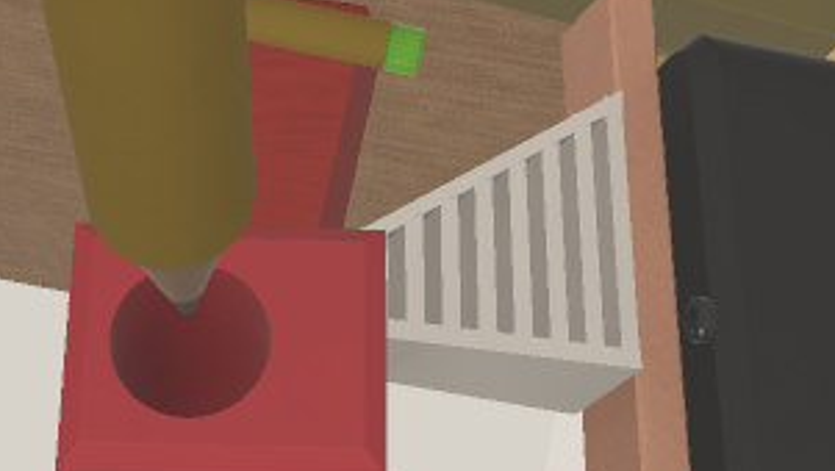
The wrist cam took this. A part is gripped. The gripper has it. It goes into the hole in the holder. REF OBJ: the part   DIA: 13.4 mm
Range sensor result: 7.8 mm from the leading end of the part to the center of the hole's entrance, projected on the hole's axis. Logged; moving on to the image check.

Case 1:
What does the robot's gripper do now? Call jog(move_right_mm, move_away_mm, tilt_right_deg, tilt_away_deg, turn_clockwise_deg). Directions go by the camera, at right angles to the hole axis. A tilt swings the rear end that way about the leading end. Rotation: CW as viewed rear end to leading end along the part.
jog(0.0, 0.0, 1, 0, 0)
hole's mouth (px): (190,339)
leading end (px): (186,307)
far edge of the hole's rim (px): (182,263)
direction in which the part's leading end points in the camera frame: [0.03, 0.54, 0.84]
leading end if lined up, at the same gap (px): (187,307)
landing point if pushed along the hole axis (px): (190,339)
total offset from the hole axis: 0.0 mm
